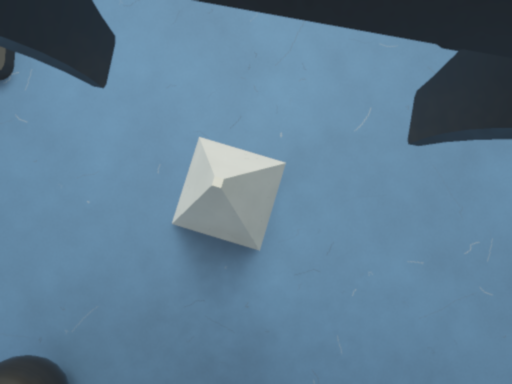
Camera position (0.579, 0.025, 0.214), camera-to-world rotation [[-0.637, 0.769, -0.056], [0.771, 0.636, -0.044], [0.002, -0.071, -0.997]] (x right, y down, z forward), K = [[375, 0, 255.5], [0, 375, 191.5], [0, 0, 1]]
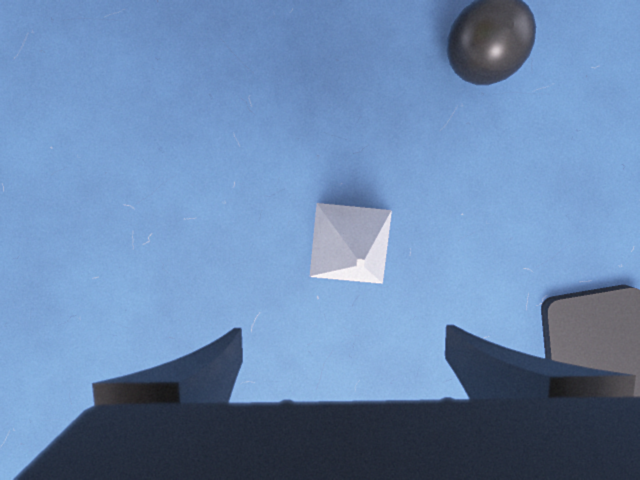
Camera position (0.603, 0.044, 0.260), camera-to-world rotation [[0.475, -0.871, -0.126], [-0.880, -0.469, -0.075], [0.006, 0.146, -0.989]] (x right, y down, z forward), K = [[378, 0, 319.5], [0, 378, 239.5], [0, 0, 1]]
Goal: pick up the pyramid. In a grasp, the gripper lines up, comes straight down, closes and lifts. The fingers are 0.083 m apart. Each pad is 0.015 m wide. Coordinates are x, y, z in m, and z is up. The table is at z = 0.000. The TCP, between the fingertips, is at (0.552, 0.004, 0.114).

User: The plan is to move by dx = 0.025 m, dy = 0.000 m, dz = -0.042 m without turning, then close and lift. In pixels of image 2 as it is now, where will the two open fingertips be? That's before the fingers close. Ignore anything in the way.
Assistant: (281, 268) and (443, 266)

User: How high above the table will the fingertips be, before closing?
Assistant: 0.071 m

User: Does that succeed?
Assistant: No.

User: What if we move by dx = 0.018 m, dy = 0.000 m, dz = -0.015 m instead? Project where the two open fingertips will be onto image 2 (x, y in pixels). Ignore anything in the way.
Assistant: (267, 296) and (454, 293)

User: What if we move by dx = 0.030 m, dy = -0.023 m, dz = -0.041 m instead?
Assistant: (325, 281) and (487, 279)

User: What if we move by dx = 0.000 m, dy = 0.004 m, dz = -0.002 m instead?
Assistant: (235, 337) and (435, 334)

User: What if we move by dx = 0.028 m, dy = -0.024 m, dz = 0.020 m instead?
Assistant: (326, 332) and (561, 328)

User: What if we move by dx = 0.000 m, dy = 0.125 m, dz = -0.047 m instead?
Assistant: (39, 194) and (203, 192)

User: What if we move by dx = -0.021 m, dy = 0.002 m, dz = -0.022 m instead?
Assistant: (227, 360) and (403, 357)

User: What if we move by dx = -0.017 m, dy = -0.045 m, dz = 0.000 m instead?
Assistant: (319, 425) and (515, 422)

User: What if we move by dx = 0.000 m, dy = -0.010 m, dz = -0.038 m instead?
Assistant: (273, 321) and (436, 318)
